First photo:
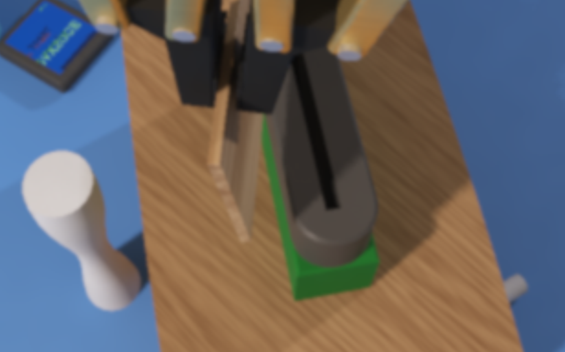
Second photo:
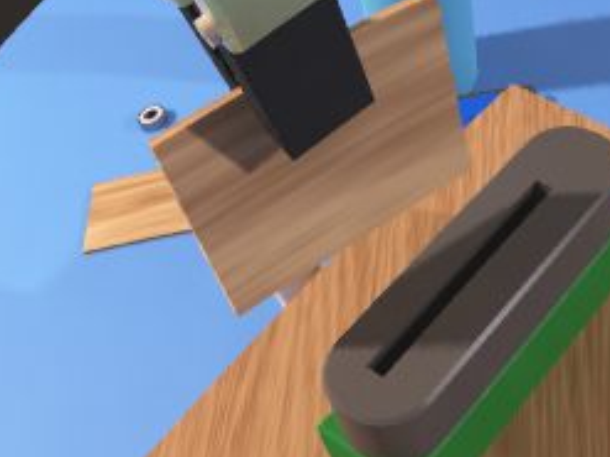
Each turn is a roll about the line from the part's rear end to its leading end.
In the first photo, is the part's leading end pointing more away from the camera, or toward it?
away
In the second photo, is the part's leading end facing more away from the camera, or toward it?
away
